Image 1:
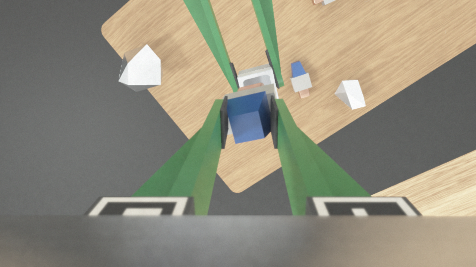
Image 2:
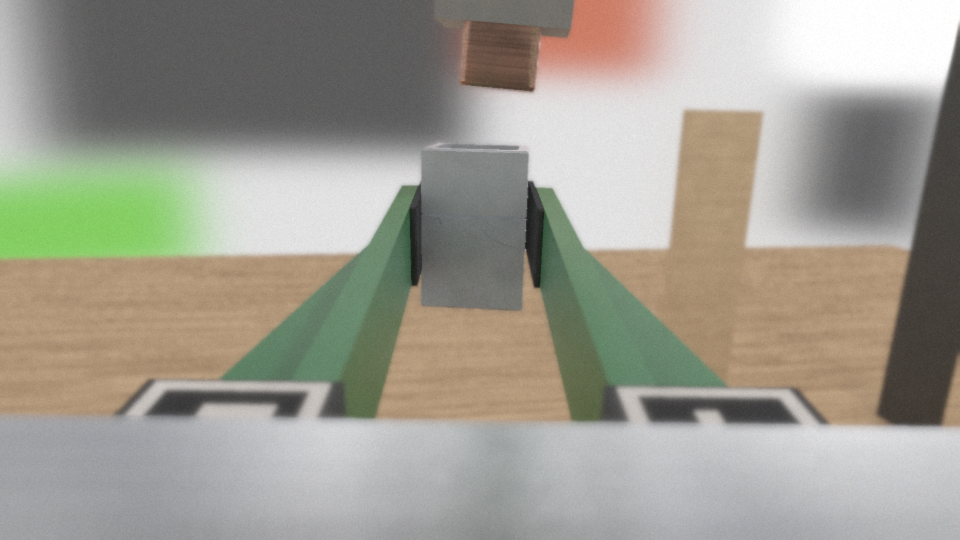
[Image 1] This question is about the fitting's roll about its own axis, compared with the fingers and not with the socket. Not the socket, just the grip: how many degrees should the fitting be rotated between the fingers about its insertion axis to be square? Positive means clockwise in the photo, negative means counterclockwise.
13.1°
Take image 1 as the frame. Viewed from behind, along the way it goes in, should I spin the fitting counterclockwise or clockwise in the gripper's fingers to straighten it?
clockwise
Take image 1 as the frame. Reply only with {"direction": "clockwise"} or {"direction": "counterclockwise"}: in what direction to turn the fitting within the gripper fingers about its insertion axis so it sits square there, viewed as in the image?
{"direction": "clockwise"}
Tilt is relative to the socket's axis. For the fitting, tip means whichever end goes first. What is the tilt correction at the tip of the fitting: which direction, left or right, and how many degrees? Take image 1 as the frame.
Left, 3.6°
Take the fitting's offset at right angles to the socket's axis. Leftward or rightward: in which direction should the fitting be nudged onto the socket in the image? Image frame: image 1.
Rightward
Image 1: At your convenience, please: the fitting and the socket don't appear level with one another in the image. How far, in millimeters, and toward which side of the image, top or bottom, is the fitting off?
Toward the bottom, 2 mm
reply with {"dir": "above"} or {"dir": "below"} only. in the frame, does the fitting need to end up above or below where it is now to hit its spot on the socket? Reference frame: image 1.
{"dir": "above"}
